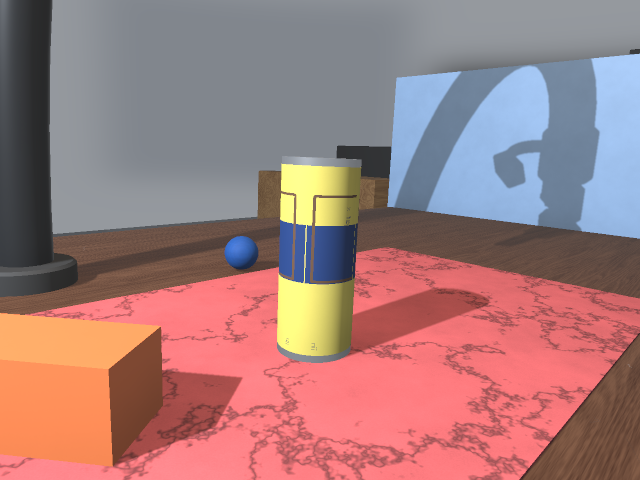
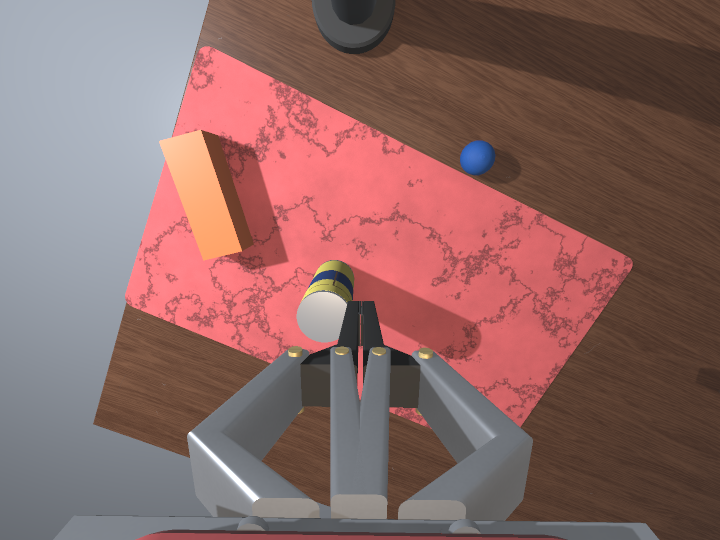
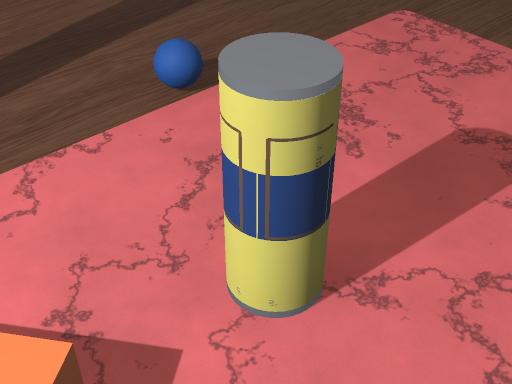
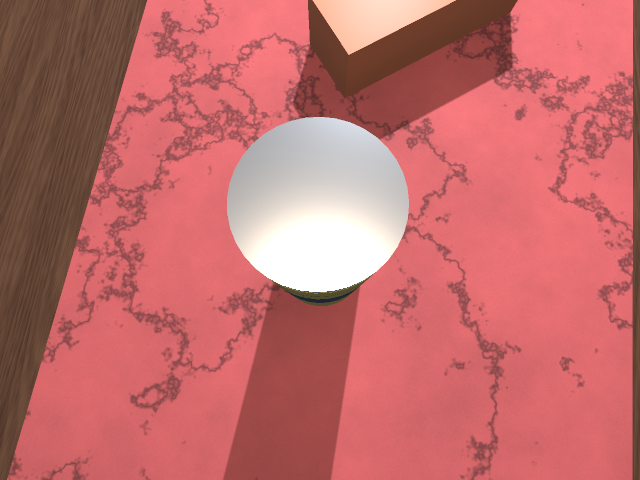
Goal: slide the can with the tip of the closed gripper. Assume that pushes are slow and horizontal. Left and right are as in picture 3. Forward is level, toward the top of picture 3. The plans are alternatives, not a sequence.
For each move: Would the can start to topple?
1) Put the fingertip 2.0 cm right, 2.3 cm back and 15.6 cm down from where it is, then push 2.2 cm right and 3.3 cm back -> Yes
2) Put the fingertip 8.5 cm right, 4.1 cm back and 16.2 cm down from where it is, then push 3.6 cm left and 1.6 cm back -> Yes
